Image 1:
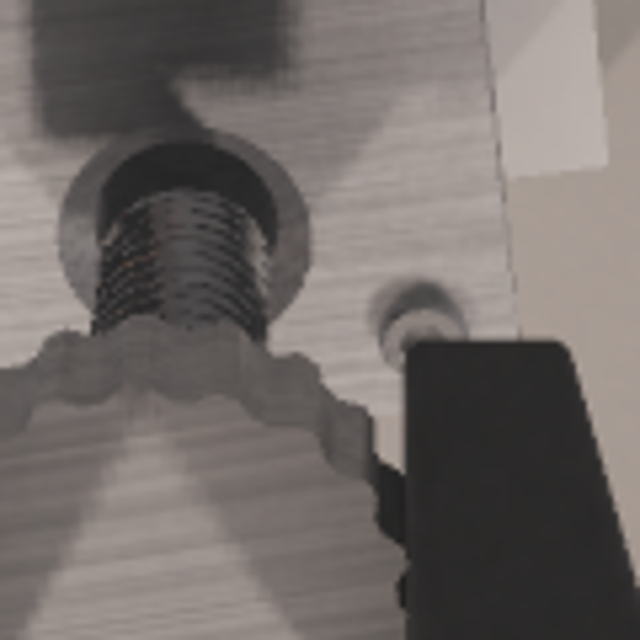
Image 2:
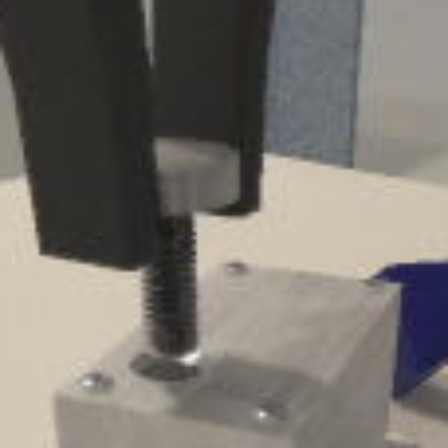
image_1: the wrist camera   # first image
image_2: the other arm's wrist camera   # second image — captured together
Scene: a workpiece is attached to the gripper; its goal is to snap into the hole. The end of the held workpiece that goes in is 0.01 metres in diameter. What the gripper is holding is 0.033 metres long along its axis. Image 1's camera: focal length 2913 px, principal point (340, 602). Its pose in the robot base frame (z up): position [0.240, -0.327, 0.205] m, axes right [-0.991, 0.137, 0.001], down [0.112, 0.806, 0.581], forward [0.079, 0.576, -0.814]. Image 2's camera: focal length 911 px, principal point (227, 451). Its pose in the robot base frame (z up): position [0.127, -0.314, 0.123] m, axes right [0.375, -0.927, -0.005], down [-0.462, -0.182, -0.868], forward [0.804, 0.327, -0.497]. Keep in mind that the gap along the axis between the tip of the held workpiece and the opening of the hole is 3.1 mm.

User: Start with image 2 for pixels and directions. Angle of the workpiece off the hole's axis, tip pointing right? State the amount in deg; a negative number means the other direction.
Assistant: 0
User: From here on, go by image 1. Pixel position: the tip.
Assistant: (186, 263)
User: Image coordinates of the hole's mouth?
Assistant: (184, 241)
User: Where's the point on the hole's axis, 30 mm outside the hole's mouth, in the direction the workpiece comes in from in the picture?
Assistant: (158, 534)
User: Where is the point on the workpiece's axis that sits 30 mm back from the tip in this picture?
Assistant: (161, 567)
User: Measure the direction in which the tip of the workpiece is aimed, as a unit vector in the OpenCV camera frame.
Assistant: [0.00, -0.58, 0.81]
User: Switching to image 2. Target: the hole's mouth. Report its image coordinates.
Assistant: (171, 363)
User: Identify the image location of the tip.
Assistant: (171, 348)
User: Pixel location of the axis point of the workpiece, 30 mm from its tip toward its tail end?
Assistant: (164, 173)
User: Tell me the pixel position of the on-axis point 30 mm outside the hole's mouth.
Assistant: (164, 193)
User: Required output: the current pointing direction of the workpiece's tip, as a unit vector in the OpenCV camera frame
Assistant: [0.01, 0.87, 0.50]
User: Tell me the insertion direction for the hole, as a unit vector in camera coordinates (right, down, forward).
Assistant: [0.00, 0.87, 0.50]
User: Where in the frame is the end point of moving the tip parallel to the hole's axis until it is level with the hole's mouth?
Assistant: (171, 364)
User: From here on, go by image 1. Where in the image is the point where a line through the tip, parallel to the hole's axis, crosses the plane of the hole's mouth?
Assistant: (188, 237)
